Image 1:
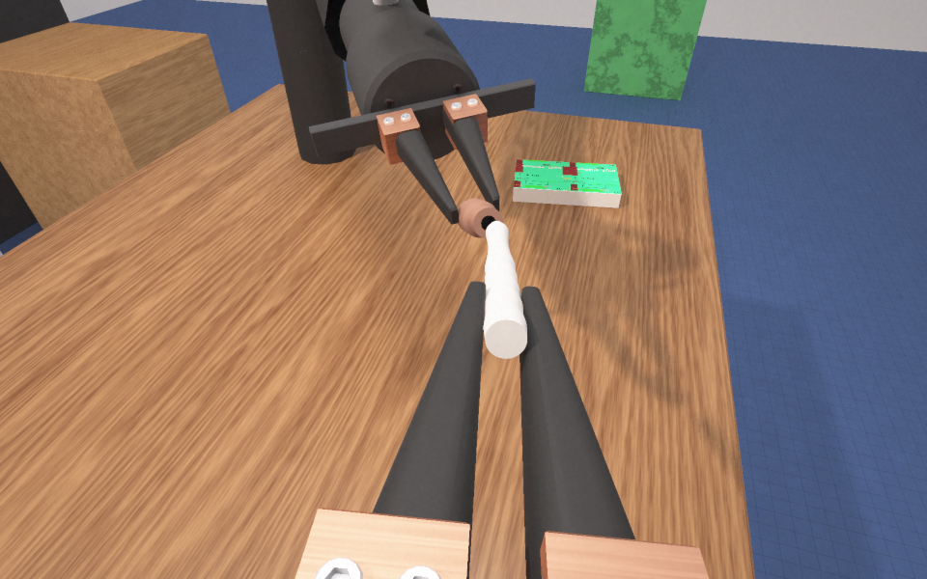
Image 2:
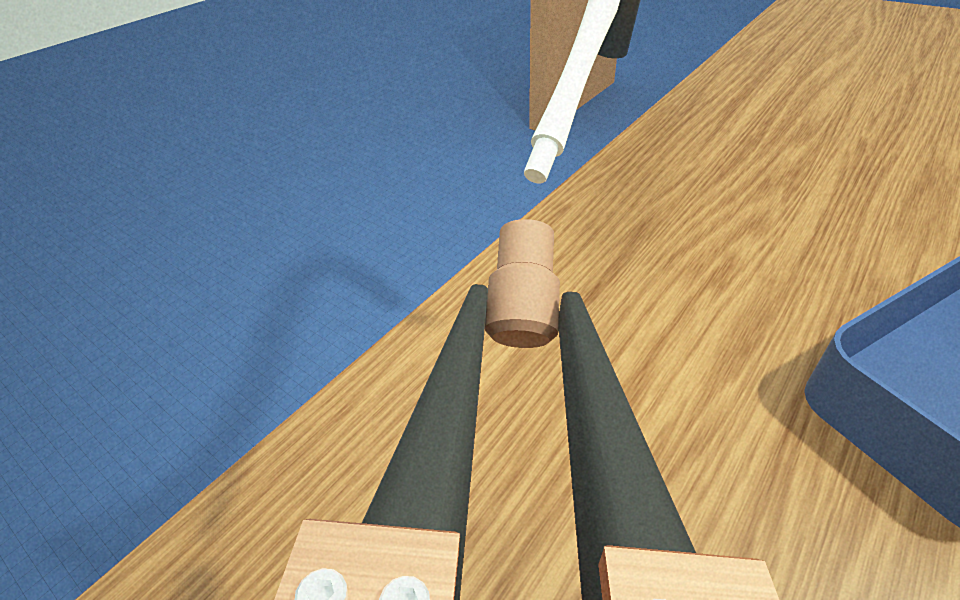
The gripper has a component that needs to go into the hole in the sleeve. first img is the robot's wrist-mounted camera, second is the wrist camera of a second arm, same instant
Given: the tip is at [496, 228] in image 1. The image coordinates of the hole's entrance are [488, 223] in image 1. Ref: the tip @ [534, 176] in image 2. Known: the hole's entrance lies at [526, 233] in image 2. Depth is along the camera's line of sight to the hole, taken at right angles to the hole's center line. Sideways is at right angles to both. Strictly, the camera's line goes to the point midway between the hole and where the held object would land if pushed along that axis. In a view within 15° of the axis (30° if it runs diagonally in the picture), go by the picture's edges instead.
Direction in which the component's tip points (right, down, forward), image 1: [0.05, -0.30, 0.95]
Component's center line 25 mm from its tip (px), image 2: [568, 92]
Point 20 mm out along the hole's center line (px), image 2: [531, 156]
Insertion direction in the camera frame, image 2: [-0.08, 0.93, -0.37]
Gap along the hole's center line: 14 mm
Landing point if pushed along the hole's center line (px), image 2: [531, 232]
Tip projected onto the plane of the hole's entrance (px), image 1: [485, 223]
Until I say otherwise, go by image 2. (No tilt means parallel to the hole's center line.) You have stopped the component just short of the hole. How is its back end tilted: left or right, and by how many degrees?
Right, 16°
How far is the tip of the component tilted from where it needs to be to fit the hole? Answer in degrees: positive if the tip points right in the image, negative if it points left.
-16°
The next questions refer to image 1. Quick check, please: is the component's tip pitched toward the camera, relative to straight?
No
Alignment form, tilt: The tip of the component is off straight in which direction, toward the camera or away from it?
The tip is off straight by 13° away from the camera.
